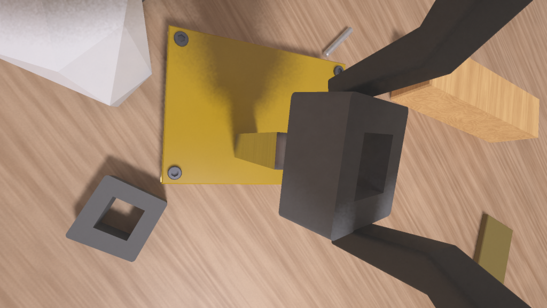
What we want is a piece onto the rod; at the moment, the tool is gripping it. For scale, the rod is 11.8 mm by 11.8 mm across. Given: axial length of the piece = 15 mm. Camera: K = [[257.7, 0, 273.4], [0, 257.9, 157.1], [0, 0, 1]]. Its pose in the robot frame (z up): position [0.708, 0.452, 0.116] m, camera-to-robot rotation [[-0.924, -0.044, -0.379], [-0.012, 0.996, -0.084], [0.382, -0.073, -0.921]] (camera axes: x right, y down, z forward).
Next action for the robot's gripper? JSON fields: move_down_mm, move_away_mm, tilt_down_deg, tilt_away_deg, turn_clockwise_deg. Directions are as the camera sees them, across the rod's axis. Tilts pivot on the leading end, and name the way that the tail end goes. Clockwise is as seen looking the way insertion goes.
{"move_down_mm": 0.1, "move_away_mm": -0.2, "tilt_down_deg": -4, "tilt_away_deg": -22, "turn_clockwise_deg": 1}
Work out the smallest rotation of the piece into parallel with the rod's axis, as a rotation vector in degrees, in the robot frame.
[5, 22, -3]
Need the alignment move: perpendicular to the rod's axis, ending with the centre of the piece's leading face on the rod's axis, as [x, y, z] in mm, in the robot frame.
[0.2, 0.1, 0.0]
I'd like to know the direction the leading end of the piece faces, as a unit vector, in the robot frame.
[0.37, -0.23, -0.90]
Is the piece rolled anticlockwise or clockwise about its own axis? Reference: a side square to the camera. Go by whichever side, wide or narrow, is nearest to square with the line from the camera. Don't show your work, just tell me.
Anticlockwise
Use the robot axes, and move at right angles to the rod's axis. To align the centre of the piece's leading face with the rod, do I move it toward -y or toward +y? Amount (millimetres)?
0 mm
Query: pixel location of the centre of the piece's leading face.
[321, 154]
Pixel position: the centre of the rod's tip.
[292, 151]
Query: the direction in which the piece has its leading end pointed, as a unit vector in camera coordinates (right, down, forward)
[-0.69, -0.18, 0.71]
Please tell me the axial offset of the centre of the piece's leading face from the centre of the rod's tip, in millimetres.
17
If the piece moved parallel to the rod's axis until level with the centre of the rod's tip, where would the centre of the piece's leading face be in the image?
[293, 151]
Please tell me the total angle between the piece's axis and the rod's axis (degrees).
23
